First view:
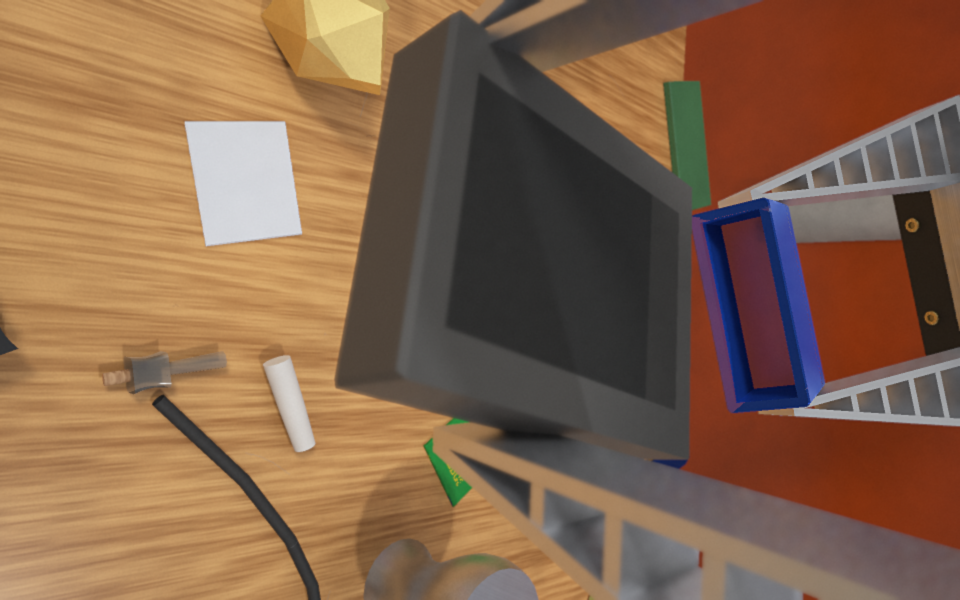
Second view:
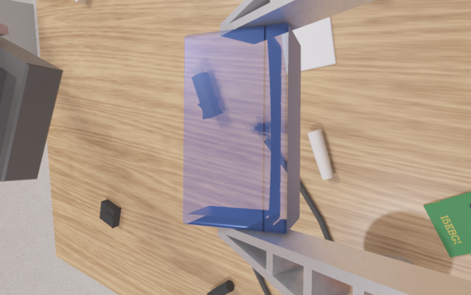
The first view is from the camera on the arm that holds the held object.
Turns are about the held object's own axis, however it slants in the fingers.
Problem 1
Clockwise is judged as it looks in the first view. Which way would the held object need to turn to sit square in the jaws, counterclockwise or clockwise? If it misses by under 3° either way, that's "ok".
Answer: Clockwise
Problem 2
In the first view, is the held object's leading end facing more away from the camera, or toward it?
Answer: Away
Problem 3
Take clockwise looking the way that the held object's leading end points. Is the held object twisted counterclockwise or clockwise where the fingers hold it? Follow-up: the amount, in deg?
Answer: Counterclockwise, 12°
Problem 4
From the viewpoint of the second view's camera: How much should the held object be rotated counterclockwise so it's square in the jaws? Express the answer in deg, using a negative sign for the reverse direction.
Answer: 12
